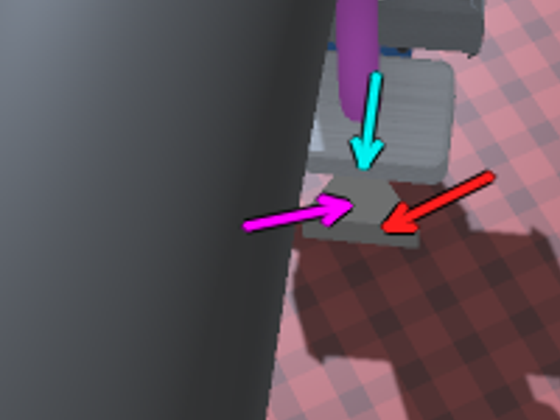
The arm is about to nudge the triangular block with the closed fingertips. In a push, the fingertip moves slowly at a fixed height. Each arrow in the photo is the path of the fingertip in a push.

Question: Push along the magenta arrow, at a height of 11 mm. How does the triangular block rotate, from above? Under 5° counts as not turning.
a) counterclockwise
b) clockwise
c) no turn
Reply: a
